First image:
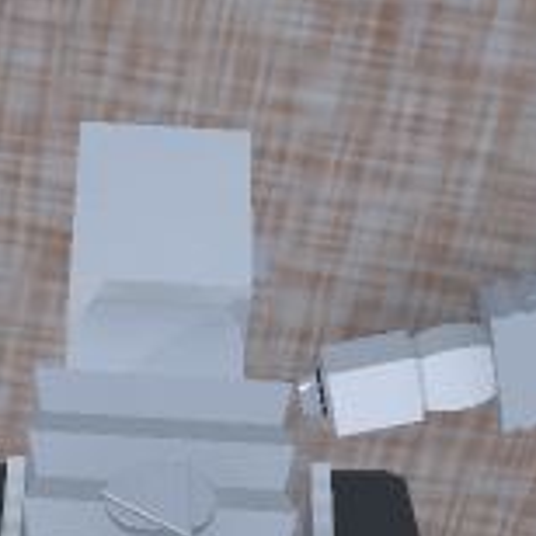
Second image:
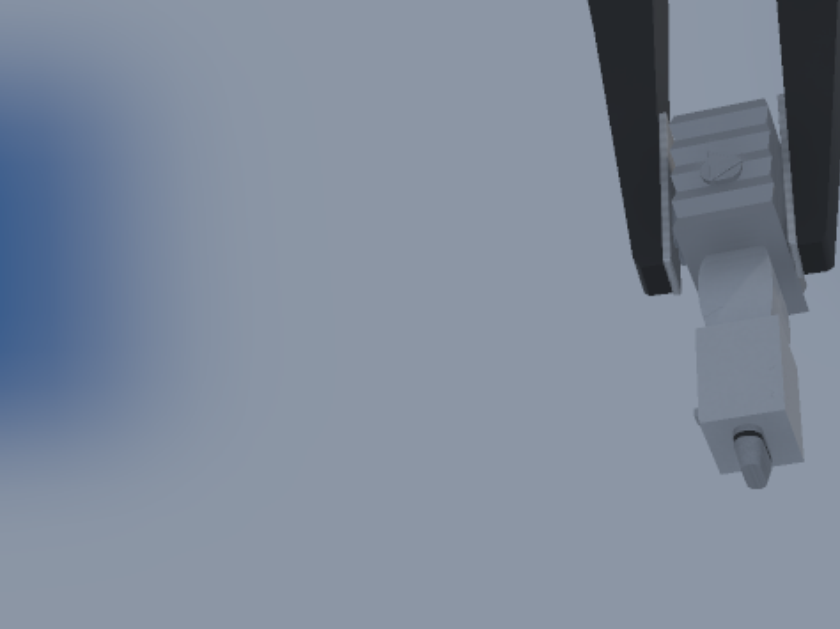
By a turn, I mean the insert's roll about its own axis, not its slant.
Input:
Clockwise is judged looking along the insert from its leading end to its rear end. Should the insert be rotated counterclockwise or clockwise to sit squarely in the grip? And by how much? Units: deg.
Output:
3 degrees clockwise

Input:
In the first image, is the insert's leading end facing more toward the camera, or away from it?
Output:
Away
